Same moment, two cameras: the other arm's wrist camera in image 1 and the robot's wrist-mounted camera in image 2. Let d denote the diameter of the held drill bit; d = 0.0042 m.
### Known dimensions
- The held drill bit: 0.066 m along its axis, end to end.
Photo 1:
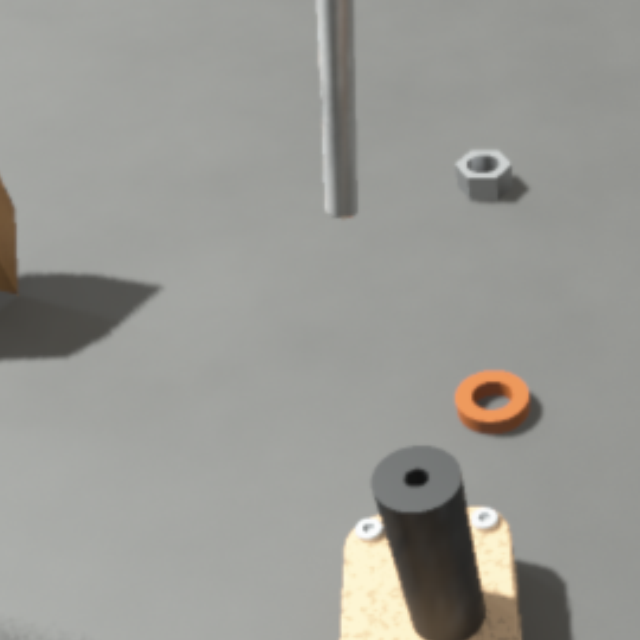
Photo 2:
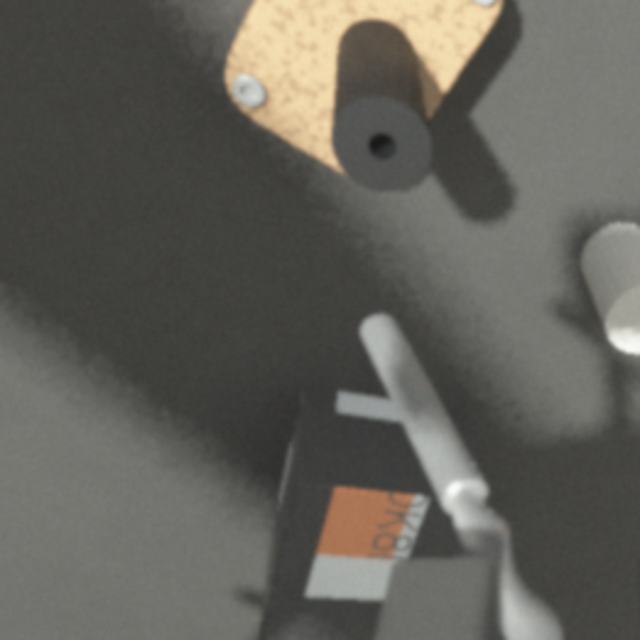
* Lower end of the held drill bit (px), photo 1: (341, 213)
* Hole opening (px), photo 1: (416, 478)
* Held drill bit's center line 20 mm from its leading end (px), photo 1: (336, 51)
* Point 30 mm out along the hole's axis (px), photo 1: (385, 345)
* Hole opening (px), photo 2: (382, 146)
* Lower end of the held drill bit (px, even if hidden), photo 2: (378, 328)
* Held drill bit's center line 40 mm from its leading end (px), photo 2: (509, 583)
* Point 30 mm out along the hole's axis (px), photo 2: (387, 235)
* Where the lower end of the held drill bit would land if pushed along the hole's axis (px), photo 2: (373, 141)
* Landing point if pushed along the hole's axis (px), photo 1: (407, 479)

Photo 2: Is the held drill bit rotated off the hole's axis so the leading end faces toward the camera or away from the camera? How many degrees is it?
Away, 3°

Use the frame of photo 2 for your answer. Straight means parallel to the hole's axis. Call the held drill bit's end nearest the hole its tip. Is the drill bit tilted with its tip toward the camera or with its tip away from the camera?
It's tilted 3° with its tip away from the camera.

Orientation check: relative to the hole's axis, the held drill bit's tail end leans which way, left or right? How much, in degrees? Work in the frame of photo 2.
Right, 14°

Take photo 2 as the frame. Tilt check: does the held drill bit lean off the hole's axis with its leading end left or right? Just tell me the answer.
Left

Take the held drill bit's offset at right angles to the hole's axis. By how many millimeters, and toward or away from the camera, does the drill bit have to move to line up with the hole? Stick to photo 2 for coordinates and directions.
0.6 mm away from the camera.
